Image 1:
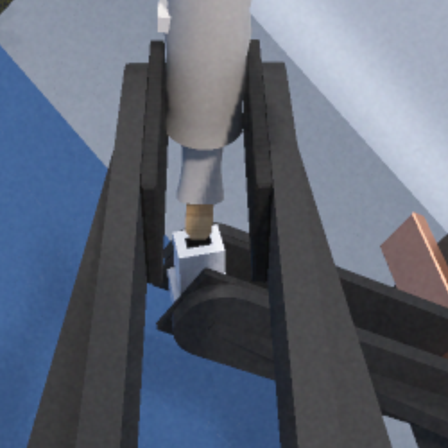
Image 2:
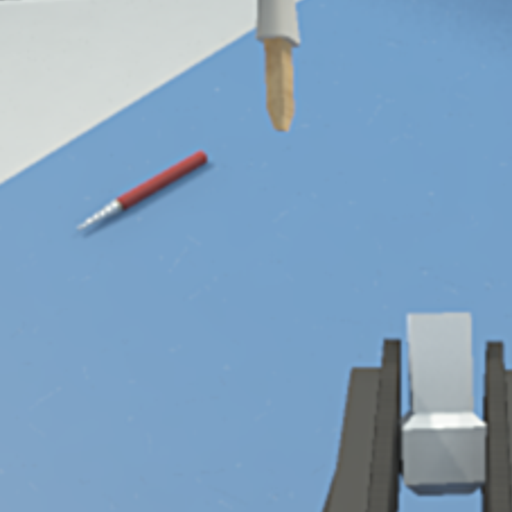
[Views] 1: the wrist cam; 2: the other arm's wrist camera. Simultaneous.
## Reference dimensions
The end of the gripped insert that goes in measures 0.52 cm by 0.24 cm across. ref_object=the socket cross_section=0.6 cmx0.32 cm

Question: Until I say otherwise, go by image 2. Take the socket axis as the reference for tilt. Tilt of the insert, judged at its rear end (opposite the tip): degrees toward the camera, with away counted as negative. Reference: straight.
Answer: 2.5°

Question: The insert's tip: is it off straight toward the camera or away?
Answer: Away, by 2.5°.

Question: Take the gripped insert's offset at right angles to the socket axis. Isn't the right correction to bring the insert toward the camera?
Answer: Yes

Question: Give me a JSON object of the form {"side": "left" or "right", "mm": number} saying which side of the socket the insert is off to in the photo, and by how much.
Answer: {"side": "left", "mm": 21}
